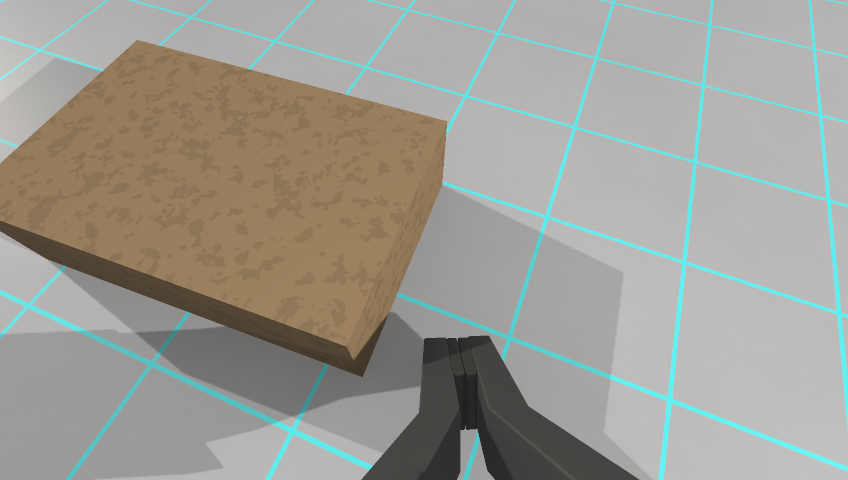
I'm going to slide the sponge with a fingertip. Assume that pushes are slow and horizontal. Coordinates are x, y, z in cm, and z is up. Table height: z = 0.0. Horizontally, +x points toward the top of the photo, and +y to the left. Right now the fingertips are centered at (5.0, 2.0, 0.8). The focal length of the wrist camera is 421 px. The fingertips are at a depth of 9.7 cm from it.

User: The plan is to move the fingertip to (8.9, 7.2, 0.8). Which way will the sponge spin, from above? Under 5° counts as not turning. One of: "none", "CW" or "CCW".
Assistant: none
